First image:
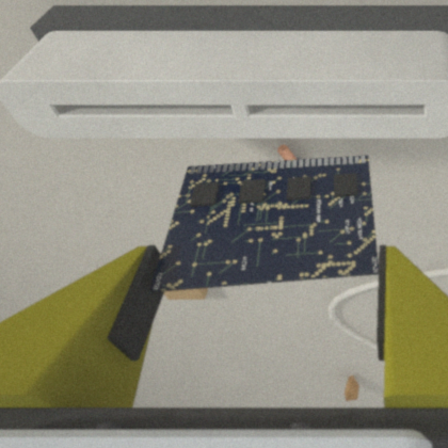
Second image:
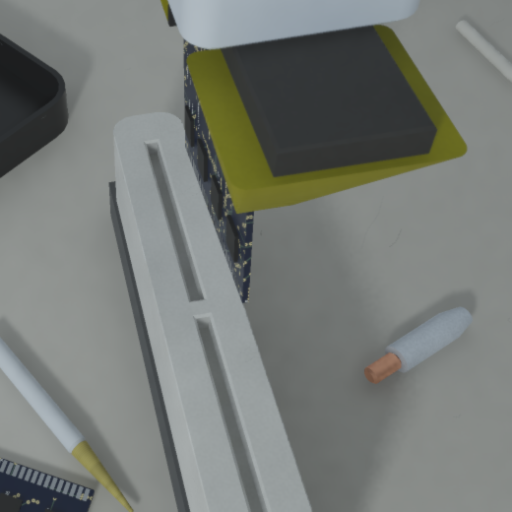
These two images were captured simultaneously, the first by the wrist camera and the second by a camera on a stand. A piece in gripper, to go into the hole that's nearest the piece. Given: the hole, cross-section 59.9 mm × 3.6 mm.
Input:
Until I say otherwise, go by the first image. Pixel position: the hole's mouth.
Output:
(336, 111)
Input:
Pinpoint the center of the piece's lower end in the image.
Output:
(279, 162)
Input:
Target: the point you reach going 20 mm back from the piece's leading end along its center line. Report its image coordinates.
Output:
(275, 205)
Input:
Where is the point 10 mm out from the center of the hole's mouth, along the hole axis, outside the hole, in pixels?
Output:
(333, 129)
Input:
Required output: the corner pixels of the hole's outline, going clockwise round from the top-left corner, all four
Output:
(246, 106), (425, 106), (424, 115), (249, 115)
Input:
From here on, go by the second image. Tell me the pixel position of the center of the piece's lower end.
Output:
(213, 217)
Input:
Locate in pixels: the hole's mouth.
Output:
(172, 213)
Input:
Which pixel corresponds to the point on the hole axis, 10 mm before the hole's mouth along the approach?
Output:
(173, 191)
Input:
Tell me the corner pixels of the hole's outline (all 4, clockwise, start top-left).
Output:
(146, 142), (157, 140), (204, 297), (191, 299)
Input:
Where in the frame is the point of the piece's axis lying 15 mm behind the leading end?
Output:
(214, 176)
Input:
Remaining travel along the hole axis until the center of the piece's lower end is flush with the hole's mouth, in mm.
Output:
18 mm
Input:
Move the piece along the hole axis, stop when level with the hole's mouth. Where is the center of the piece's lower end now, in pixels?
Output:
(210, 258)
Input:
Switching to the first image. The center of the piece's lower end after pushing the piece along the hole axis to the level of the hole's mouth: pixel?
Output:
(288, 127)
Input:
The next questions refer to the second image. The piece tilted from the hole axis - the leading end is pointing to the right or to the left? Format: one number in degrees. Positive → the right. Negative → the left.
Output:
+2.5
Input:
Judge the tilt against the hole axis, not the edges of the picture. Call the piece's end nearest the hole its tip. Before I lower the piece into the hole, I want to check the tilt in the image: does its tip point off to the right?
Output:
Yes
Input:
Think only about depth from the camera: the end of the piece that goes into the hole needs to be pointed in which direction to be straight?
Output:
Away from the camera
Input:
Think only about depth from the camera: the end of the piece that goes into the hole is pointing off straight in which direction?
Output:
Toward the camera
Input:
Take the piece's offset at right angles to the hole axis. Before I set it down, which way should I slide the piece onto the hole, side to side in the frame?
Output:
Left
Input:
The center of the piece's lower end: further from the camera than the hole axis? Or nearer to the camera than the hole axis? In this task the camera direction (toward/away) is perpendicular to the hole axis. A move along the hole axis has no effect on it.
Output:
nearer
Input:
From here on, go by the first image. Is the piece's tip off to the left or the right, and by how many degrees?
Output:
The left, 4.9°
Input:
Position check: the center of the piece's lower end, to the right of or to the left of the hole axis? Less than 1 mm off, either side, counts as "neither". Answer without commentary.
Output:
left
